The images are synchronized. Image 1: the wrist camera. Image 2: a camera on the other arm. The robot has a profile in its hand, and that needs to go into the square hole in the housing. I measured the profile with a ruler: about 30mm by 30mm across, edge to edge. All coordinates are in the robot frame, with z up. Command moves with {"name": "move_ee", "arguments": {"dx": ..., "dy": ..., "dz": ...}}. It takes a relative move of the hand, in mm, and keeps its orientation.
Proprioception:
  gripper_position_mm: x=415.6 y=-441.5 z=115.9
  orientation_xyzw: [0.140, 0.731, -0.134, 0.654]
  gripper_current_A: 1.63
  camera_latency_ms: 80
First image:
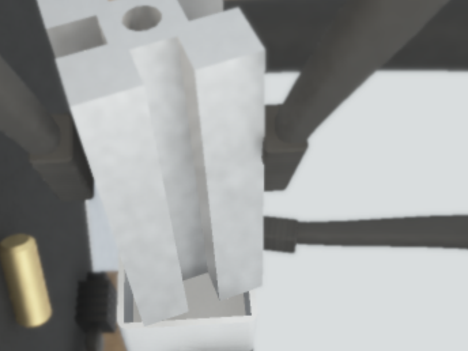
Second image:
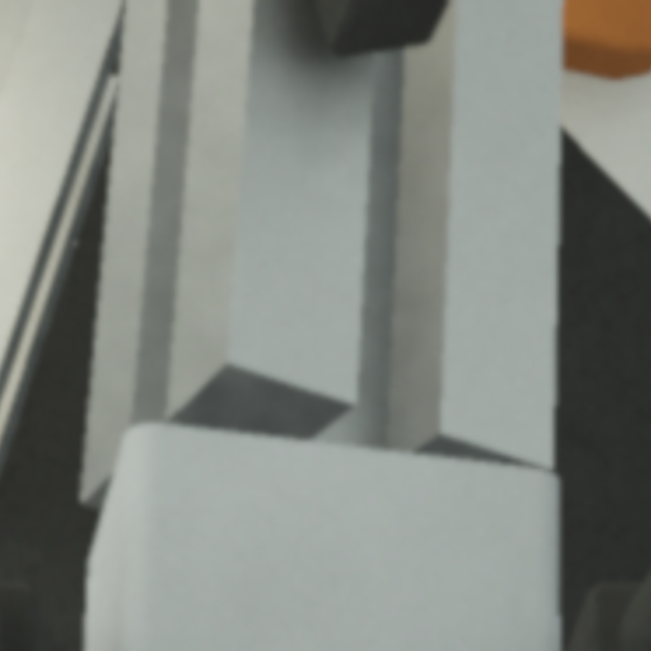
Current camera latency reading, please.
80 ms
